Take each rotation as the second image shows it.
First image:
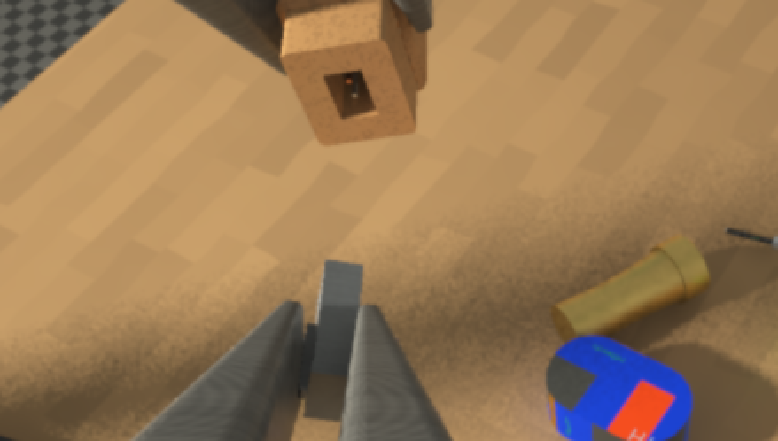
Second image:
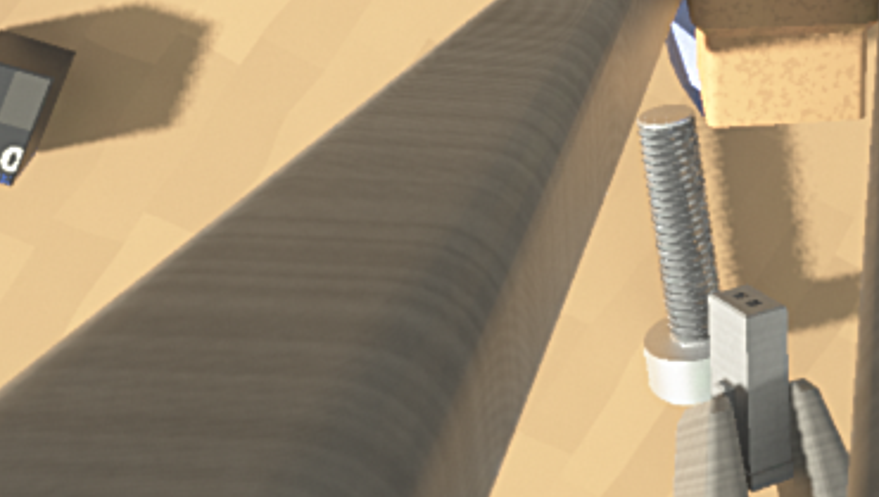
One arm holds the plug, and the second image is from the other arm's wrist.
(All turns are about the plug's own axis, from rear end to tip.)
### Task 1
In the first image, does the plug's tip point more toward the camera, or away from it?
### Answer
away
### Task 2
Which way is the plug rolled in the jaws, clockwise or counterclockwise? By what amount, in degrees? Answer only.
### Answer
counterclockwise, 8°
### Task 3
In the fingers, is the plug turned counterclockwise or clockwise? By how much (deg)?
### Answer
counterclockwise, 8°
